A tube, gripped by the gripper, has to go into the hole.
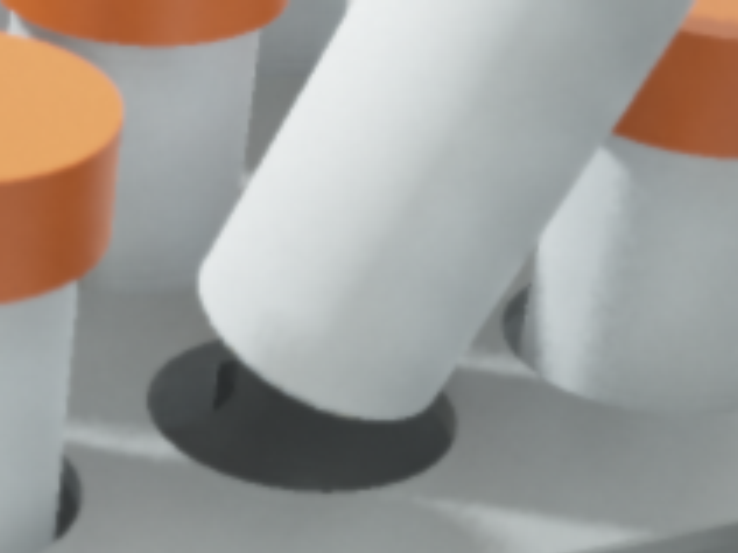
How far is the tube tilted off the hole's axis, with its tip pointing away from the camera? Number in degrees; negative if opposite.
1.3
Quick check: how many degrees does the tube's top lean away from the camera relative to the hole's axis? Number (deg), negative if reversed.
-1.3
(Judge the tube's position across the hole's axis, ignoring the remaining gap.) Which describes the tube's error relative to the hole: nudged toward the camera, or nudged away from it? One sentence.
It's nudged away from the camera.
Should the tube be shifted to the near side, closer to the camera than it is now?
Yes
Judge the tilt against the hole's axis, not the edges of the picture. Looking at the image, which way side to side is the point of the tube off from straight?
Left
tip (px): [312, 340]
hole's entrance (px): [301, 409]
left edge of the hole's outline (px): [147, 391]
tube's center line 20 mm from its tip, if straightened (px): [346, 111]
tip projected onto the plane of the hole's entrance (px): [303, 404]
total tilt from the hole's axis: 20.8°
